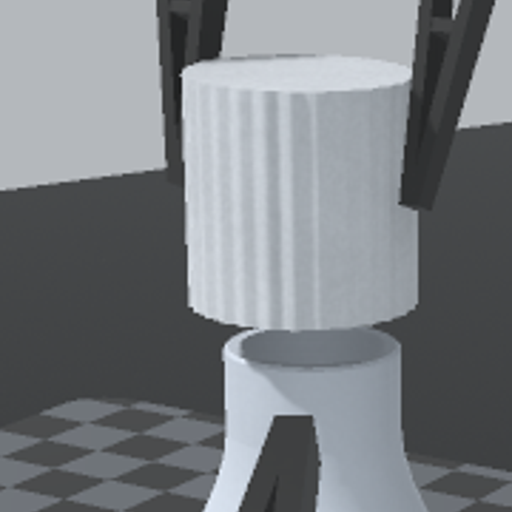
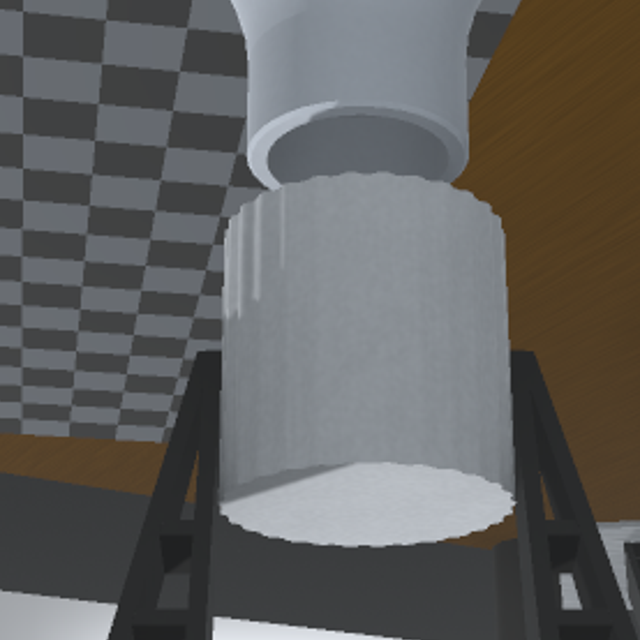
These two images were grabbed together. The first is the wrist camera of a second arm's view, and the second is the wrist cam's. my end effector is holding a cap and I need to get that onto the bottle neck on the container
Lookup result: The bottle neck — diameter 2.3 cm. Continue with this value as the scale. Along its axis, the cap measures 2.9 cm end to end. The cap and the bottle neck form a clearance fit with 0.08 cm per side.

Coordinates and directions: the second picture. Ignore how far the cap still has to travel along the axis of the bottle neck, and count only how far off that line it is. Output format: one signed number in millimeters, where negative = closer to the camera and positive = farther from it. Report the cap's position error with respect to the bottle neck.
4

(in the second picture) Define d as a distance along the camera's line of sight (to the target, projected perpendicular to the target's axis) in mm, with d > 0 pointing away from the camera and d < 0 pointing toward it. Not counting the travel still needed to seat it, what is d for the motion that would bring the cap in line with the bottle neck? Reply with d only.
-4
